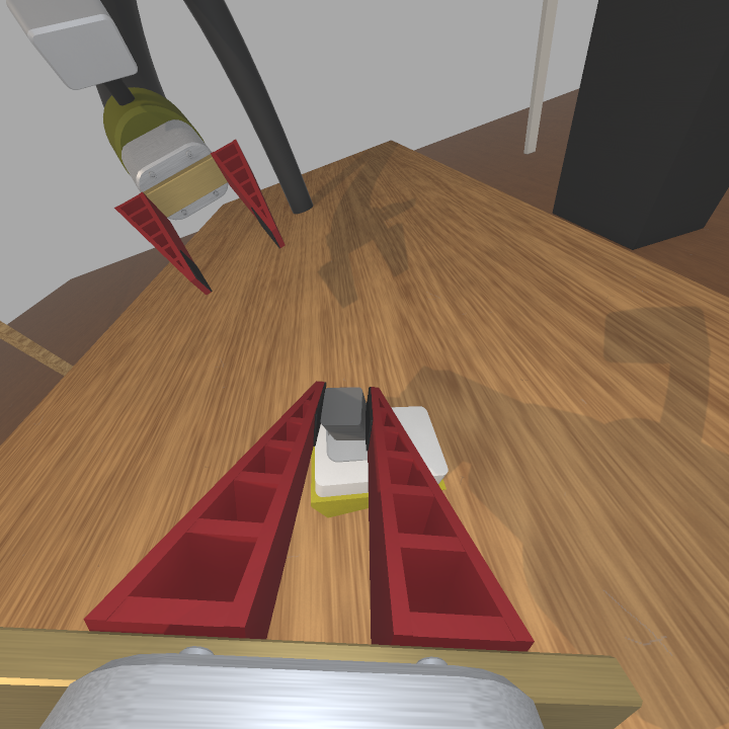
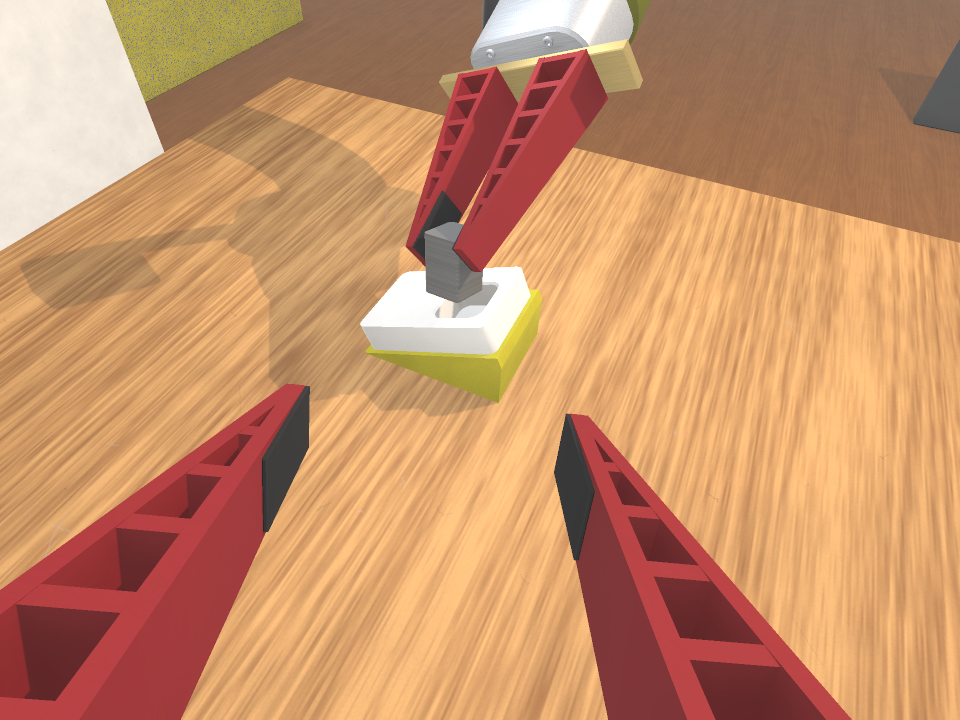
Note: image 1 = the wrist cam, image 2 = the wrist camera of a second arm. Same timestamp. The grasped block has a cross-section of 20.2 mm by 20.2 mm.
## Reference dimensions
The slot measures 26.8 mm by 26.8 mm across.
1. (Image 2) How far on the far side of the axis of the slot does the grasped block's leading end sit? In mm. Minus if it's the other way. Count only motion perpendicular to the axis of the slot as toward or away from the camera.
-3.6
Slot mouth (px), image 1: (350, 438)
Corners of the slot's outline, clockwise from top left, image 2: (454, 283), (500, 282), (477, 316), (430, 316)
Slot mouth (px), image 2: (465, 299)
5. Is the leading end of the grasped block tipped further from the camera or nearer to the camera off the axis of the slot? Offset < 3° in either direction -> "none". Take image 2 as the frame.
none
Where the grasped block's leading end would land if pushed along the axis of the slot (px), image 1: (350, 431)
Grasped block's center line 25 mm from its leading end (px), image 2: (454, 239)
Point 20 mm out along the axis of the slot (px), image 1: (353, 419)
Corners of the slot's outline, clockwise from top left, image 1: (327, 420), (368, 418), (375, 457), (328, 461)
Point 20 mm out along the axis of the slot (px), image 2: (450, 264)
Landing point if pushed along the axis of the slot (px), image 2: (460, 305)
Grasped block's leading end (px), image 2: (454, 290)
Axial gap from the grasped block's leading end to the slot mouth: 8.9 mm
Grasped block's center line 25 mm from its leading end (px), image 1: (343, 408)
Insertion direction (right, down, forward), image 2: [0.32, 0.75, 0.58]
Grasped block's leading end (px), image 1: (351, 423)
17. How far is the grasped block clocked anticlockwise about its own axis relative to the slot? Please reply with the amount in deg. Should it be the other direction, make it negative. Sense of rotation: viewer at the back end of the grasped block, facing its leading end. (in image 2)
-9.7
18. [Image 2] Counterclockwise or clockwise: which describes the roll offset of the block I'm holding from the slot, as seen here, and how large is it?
Clockwise, 9.7°.
